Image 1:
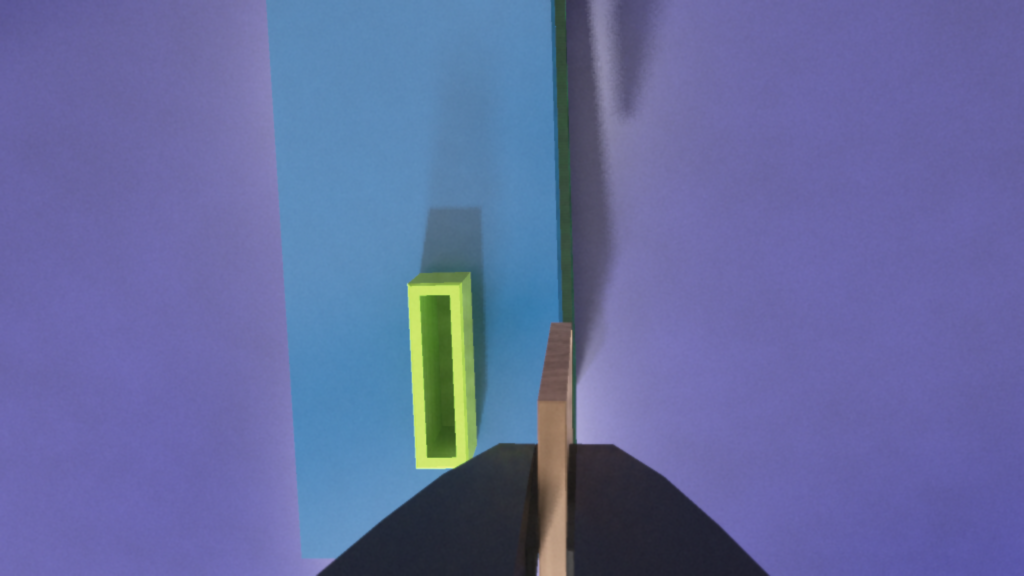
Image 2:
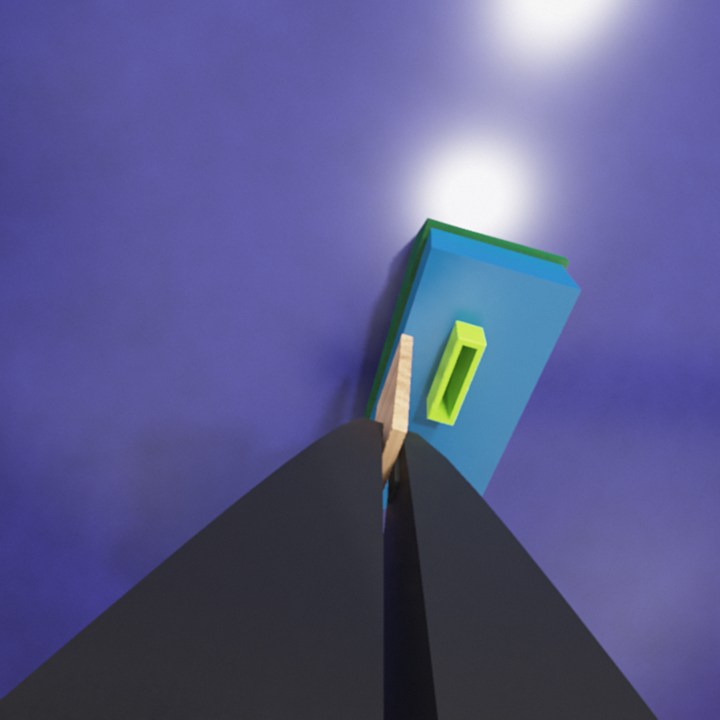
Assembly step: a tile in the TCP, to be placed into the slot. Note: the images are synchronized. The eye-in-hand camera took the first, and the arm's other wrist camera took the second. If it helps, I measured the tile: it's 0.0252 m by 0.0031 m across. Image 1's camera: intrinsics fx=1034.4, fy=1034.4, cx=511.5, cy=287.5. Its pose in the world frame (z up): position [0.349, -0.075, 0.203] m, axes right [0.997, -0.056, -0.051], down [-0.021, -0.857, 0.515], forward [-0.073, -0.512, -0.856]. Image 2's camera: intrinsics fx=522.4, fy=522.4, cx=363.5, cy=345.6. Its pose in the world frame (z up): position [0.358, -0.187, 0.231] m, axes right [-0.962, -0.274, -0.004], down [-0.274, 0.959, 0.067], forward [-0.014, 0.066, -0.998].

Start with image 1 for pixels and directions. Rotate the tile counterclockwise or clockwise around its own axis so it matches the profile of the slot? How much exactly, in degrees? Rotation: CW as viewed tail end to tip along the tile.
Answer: Counterclockwise, 1°

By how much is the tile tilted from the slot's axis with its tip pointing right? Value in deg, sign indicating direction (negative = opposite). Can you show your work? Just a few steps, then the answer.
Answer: Tip at (561, 403)
30 mm back along its center line: (556, 465)
If it were straight, that would be at (556, 465)
The difference has a component of 0.0 px left
At about 8.03 px/mm, that's 0.0 / 8.03 = 0.0 mm
Its tail end leans asin(0.0 / 30) = 0° that way
Answer: 0

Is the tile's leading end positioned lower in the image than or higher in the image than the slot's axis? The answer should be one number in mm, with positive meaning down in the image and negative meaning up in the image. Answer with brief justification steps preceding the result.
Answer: Tip at (561, 403), slot at (438, 377)
Gap along the axis ≈ 8.2 mm
Pushed straight in, it lands at (562, 390)
Its miss has a component of 10.9 px down in the image
Scale that way ≈ 6.04 px/mm
Offset = 10.9 / 6.04 = 1.8 mm
Answer: 1.8
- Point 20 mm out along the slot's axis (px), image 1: (418, 409)
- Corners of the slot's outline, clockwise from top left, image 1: (419, 295), (450, 294), (456, 457), (426, 457)
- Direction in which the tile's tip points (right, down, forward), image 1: [0.07, -0.15, 0.99]
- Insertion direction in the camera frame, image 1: [0.07, -0.15, 0.99]
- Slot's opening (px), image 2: (455, 383)
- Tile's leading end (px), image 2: (394, 371)
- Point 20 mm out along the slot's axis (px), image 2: (458, 419)
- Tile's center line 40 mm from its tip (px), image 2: (384, 454)
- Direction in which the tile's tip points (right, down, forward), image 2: [0.11, -0.43, 0.90]
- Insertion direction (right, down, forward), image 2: [0.11, -0.43, 0.90]
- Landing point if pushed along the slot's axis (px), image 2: (396, 359)

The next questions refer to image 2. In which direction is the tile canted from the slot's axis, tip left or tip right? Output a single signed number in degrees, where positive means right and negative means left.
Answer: 0
